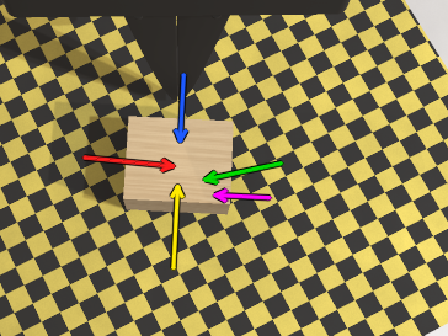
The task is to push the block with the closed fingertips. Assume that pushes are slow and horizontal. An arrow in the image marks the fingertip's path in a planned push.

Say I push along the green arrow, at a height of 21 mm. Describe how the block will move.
It slides, and turns clockwise by about 10° (seen from above).
